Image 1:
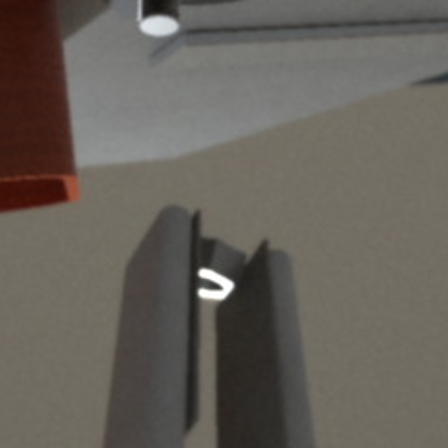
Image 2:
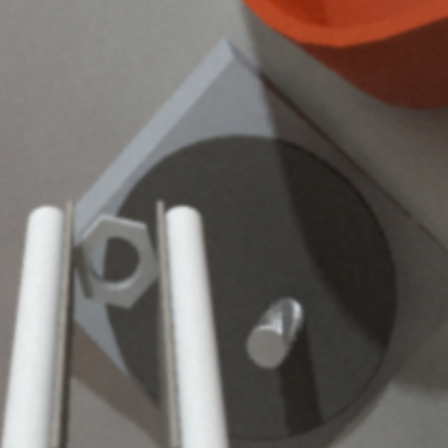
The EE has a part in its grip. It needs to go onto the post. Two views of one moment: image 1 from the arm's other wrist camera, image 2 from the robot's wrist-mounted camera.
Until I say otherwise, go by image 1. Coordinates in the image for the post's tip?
[159, 26]

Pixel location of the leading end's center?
[213, 250]

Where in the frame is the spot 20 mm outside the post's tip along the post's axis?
[157, 160]

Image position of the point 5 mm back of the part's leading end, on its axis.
[204, 283]

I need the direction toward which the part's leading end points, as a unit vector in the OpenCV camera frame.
[0.25, -0.78, 0.57]

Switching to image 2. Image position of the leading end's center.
[115, 257]

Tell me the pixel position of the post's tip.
[266, 347]

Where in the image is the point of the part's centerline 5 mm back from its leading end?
[115, 262]

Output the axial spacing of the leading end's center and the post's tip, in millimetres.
26 mm

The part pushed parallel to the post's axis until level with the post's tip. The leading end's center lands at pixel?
[166, 230]

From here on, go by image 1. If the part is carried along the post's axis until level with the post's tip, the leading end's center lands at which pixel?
[209, 87]

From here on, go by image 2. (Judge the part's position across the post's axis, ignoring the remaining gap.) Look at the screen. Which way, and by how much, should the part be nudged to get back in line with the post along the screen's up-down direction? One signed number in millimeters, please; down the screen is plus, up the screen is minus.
+16 mm

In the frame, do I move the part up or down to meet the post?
down

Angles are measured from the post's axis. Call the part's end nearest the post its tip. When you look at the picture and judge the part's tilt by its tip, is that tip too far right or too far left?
The tip is too far left.

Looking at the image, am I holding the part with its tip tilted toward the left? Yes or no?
Yes
